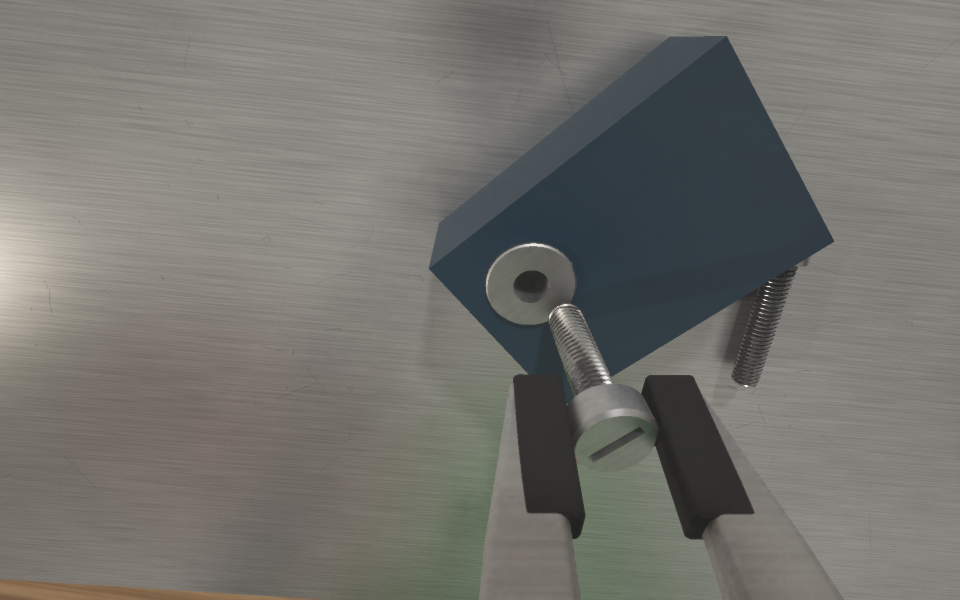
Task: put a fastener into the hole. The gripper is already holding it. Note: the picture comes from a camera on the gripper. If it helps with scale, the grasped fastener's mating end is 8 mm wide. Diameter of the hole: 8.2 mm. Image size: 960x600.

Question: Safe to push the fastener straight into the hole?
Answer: No. Tilt the fastener's back end 3 degrees to the left and 6 degrees toward the viewer, pivoting on its leading end. Move the fastener 6 mm to the left and 9 mm toward the viewer. Then guide it straight in.

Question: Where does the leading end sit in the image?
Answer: [564, 317]

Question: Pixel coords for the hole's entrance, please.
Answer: [531, 286]

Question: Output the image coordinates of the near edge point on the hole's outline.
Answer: [526, 270]

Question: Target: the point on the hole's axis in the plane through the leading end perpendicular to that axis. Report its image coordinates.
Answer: [531, 290]

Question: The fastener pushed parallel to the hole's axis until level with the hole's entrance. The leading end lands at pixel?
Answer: [563, 313]
